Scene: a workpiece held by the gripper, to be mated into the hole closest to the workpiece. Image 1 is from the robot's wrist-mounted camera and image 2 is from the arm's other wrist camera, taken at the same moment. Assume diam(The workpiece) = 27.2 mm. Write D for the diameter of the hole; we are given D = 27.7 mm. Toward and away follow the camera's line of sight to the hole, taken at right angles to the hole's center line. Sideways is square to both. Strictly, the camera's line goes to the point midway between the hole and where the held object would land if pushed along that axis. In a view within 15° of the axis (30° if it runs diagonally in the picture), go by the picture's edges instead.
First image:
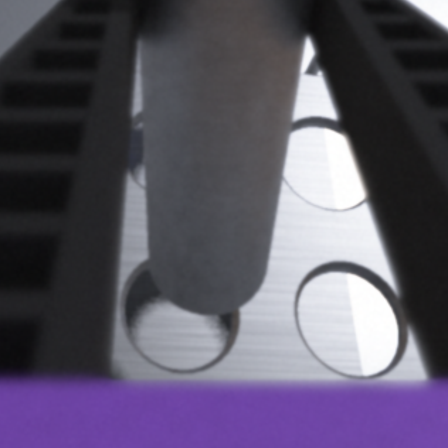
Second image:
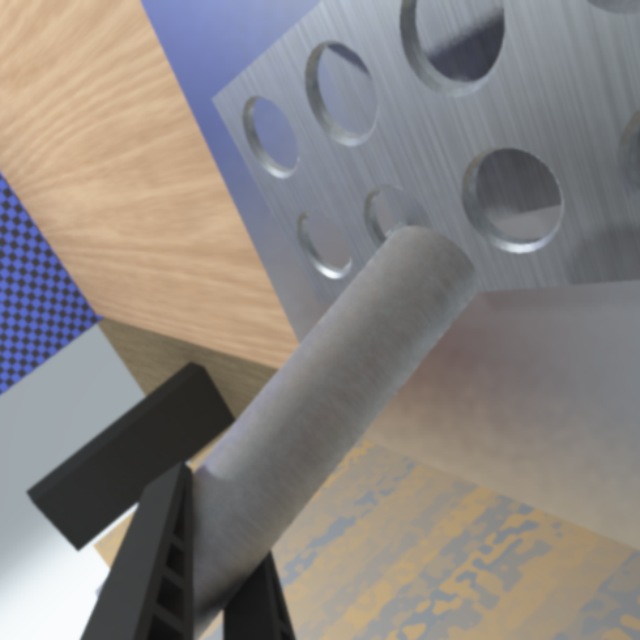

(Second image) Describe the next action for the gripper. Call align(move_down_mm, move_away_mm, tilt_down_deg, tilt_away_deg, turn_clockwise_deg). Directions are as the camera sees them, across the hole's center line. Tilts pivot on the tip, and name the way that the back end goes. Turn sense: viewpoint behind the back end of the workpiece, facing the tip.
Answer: align(0.0, -0.2, -10, -5, 0)
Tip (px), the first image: [208, 256]
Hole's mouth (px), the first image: [180, 310]
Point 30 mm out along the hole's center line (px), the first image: [207, 259]
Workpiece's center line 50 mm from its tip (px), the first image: [215, 141]
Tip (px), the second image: [430, 266]
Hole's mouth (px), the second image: [509, 201]
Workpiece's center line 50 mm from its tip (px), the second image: [314, 409]
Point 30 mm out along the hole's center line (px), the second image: [434, 264]
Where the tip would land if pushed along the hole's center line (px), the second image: [508, 202]
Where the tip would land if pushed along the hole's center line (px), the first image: [180, 309]
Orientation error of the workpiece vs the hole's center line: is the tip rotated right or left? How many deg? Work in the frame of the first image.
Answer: Right, 10 degrees
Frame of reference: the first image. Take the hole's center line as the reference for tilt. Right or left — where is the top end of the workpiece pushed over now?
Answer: It is pushed over to the left.
